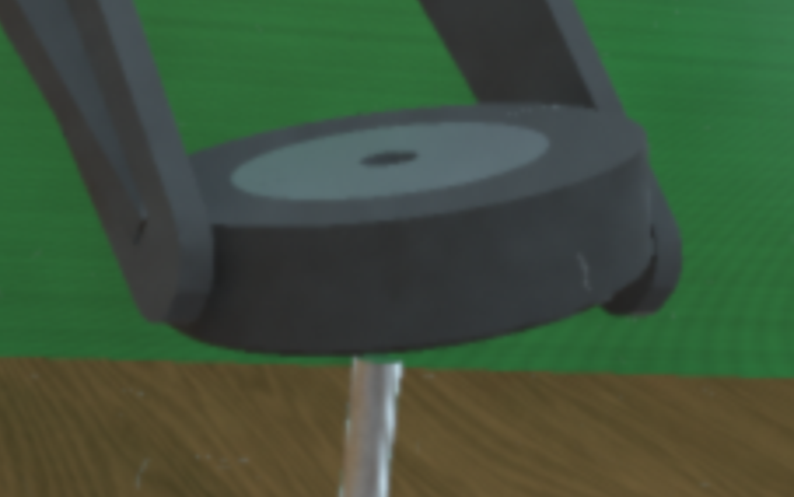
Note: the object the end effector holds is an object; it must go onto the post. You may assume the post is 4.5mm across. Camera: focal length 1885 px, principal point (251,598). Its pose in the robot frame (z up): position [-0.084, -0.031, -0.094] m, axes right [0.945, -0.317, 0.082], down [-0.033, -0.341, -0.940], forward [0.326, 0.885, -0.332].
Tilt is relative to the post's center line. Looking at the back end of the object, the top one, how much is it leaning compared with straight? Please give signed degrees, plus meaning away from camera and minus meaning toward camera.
-6°

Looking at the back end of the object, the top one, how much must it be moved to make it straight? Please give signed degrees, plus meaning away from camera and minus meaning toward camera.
+6°

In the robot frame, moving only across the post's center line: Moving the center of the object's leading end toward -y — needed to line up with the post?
No

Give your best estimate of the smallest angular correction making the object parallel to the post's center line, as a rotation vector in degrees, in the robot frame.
[-1, 13, 0]

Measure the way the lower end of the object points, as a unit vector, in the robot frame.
[0.22, 0.02, -0.97]

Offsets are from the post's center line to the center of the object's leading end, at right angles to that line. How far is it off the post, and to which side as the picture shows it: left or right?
1 mm to the right

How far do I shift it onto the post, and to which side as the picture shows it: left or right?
1 mm to the left

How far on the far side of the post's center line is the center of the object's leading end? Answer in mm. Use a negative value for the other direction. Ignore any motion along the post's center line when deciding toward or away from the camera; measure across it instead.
-3

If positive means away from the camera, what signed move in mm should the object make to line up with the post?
+3 mm

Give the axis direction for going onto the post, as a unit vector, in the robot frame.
[0.00, 0.00, -1.00]

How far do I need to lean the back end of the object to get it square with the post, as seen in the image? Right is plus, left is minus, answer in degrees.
11°

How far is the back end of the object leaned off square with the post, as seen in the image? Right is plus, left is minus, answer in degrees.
-11°

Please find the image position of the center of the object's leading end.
(400,280)

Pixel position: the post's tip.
(377,358)

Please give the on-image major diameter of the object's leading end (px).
498 px

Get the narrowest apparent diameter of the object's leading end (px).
134 px

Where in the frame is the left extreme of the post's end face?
(353,356)

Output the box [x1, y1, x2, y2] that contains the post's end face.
[353, 353, 401, 364]

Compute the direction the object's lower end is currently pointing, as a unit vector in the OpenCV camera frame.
[0.12, 0.90, 0.41]

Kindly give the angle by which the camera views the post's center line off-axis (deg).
78 degrees

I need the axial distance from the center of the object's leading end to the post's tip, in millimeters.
8 mm

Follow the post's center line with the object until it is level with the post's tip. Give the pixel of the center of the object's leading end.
(390,366)
